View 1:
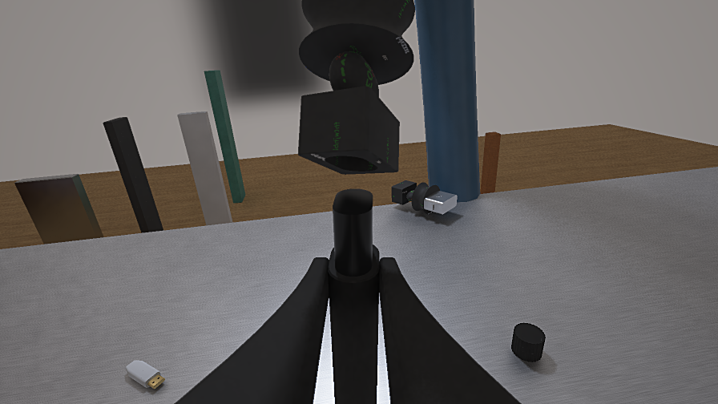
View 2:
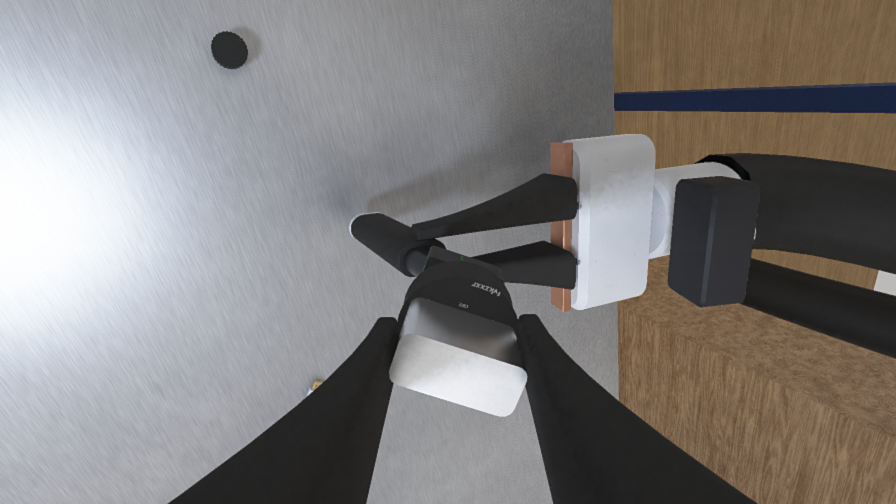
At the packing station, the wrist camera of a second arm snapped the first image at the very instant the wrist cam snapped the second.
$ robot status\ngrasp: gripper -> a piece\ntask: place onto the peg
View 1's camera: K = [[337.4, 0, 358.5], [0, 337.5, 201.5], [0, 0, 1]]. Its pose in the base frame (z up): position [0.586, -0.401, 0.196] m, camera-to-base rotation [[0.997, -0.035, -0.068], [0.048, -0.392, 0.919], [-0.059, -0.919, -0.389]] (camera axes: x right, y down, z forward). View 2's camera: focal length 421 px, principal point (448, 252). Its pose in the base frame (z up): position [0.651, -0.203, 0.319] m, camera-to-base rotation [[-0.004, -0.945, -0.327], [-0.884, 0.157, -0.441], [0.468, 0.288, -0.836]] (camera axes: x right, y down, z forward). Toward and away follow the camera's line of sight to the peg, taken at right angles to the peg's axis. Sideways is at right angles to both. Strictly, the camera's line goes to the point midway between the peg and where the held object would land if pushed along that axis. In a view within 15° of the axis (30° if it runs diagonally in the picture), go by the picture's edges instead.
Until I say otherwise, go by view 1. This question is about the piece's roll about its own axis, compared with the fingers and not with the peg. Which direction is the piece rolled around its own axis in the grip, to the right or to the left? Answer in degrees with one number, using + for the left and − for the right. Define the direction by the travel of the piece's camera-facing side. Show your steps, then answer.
Across its leading end, its midline runs from (322, 166) to (385, 162)
Square in the fingers, that would run from (318, 163) to (387, 165)
So it's rolled about 20° to the left
Answer: 20
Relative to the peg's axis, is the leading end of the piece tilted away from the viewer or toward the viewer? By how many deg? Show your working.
If it were straight, the piece would be seen about 73° from end-on
It's seen about 102° from end-on
Its rear end leans 102 - 73 = 29° away from the viewer, so its leading end points toward the viewer
Answer: Toward, 29°
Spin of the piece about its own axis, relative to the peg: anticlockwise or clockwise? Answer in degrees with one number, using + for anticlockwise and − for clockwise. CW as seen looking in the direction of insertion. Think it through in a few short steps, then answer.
Across its leading end, its midline runs from (322, 166) to (385, 162)
Matched to the peg, that would run from (318, 163) to (387, 165)
So it's rolled about 20° clockwise
Answer: -20
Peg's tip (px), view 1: (353, 200)
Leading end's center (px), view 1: (352, 164)
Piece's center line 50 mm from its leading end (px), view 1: (358, 26)
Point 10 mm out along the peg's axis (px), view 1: (352, 173)
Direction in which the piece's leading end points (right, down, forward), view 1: [-0.04, 0.99, -0.11]
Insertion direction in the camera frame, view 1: [0.01, 0.92, 0.40]
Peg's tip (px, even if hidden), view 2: (444, 271)
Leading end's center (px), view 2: (458, 279)
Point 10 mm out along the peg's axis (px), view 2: (454, 276)
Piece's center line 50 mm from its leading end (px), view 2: (458, 326)
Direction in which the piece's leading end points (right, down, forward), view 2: [0.02, -0.26, 0.96]
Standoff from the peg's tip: 13.4 mm
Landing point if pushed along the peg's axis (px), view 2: (444, 271)
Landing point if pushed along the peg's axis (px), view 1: (353, 200)
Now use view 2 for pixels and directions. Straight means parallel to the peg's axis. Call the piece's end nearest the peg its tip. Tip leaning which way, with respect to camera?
Away from the camera.
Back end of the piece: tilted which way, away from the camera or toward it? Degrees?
Toward the camera, 25°
